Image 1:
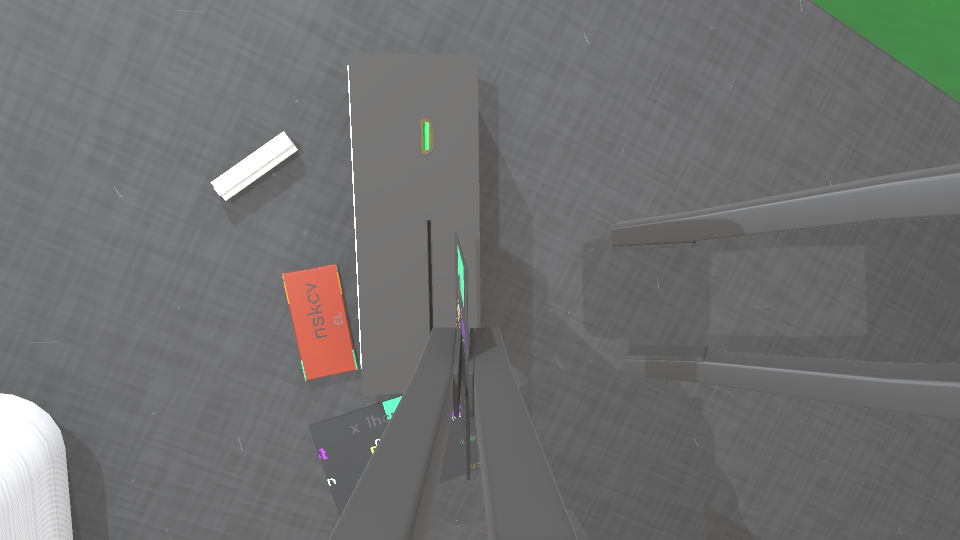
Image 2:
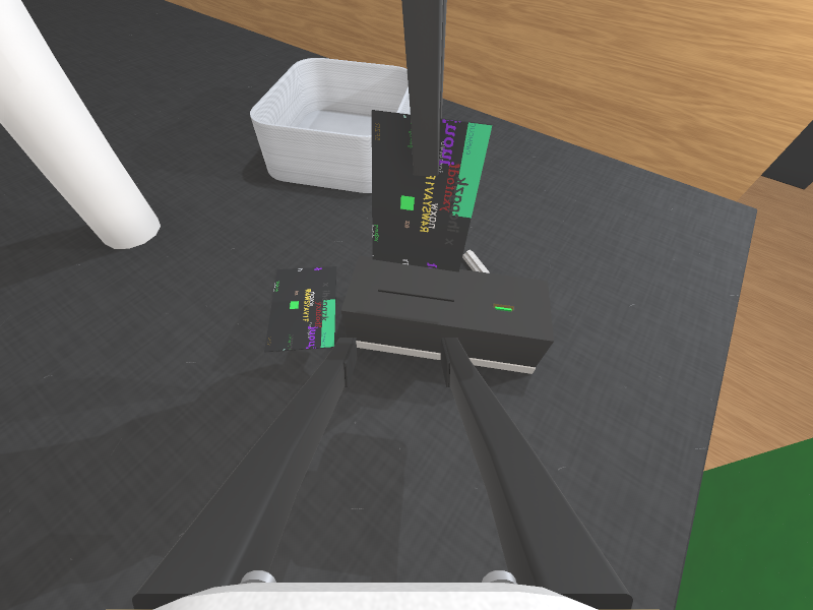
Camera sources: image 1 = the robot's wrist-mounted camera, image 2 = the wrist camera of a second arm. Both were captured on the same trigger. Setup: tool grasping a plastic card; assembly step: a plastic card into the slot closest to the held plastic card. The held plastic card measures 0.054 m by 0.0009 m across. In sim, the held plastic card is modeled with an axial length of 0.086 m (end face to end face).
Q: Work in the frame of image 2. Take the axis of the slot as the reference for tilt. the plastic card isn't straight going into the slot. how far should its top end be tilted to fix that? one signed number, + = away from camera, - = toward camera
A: -7°
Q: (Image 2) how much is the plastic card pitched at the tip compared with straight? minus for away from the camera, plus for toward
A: +7°
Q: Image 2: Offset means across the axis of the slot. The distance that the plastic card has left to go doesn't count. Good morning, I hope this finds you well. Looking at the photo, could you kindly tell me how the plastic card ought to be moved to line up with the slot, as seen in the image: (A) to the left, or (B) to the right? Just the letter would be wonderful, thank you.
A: B
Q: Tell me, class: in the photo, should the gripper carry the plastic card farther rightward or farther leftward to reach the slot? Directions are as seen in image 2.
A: It should carry it farther rightward.
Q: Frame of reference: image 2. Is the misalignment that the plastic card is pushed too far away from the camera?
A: No
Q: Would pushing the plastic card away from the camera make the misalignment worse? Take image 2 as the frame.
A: No
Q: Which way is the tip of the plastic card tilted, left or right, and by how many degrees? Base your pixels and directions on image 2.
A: Left, 2 degrees
